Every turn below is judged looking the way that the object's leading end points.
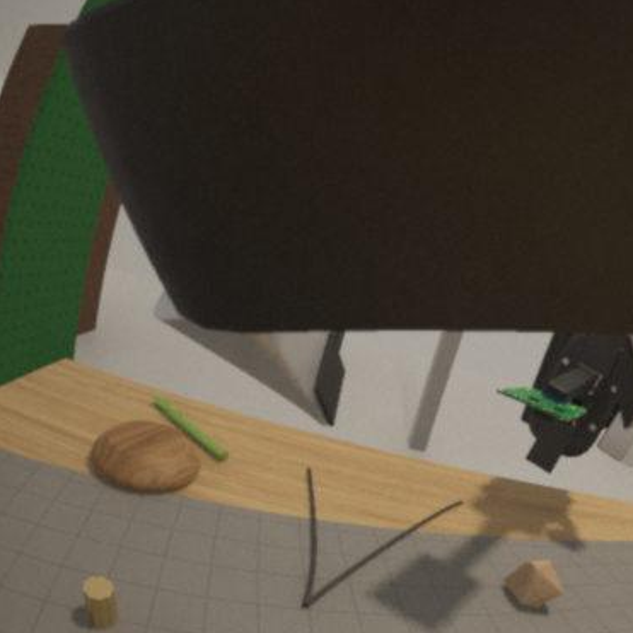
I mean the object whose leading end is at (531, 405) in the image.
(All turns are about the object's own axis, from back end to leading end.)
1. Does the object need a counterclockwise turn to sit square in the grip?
yes
